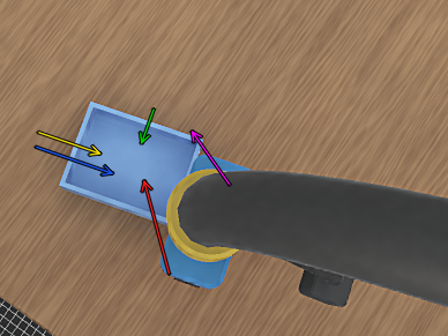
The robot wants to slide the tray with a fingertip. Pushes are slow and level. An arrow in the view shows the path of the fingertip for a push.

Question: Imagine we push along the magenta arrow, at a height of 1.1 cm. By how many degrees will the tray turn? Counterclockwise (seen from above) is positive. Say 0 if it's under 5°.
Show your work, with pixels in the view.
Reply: The push goes from (229, 184) to (192, 131).
In the view, it goes mostly up.
The center of mass is at (132, 165).
The push's line passes right of the center of mass.
Pushing up, right of the center of mass, turns it counterclockwise.
Answer: 18
